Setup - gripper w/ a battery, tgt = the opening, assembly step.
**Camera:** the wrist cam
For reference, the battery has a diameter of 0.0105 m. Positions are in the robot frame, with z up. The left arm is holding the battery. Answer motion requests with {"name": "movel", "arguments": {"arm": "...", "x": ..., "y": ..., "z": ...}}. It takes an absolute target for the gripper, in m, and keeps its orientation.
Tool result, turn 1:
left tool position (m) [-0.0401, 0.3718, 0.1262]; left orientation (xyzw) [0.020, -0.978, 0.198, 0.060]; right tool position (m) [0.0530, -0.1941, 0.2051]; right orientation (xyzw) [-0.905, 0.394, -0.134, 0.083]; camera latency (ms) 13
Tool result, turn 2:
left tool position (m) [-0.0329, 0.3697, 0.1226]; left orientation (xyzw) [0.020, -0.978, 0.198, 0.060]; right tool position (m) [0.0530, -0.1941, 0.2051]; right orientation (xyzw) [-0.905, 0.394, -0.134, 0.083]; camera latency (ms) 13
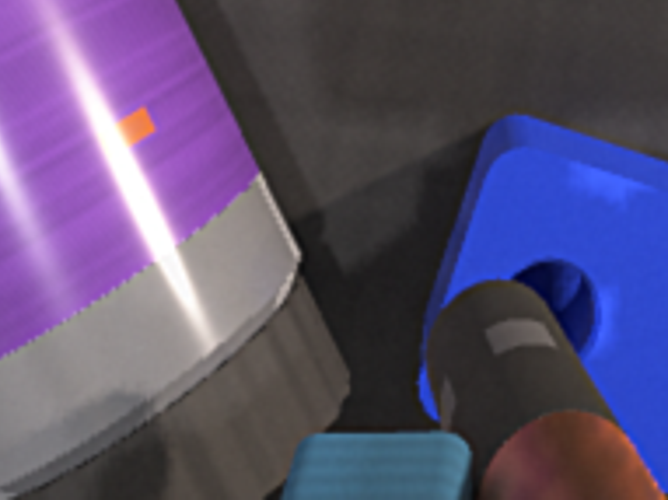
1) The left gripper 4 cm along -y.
{"name": "movel", "arguments": {"arm": "left", "x": -0.0329, "y": 0.3297, "z": 0.1226}}
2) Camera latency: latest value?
13 ms
